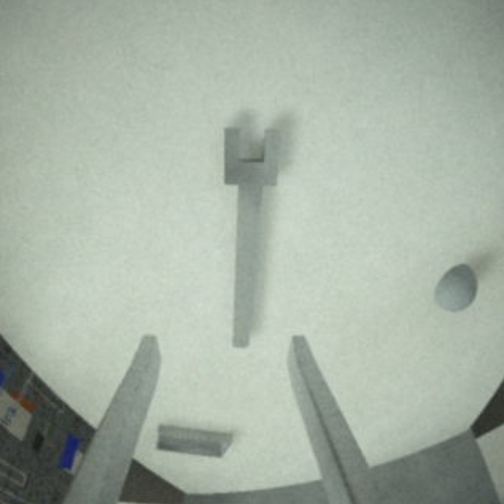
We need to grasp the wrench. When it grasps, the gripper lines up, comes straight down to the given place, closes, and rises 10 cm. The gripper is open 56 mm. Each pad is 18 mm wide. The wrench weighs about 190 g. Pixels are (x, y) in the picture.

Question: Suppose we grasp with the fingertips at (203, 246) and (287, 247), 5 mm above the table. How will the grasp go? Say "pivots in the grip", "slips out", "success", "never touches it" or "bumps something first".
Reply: success
